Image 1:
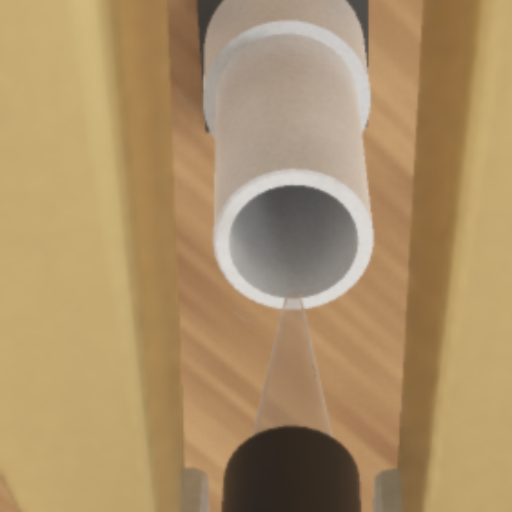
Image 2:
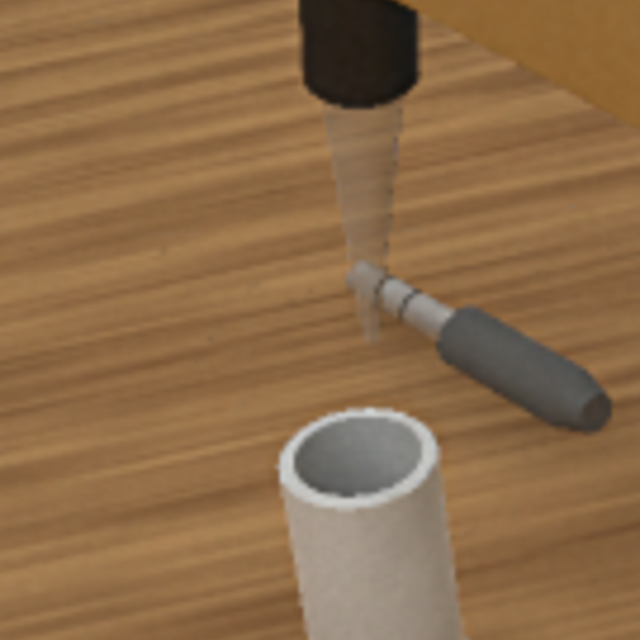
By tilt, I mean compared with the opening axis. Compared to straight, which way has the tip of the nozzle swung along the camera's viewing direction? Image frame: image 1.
Away from the camera
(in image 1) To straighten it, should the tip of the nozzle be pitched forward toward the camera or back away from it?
The tip should be pitched forward toward the camera.
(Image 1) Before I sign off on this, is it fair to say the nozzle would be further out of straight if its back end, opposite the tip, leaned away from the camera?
No
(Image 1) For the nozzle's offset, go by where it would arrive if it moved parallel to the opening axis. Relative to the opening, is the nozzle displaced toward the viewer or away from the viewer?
Toward the viewer
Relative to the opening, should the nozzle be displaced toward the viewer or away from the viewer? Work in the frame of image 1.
Away from the viewer
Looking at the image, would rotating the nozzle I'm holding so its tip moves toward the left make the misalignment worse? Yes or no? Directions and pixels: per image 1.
No
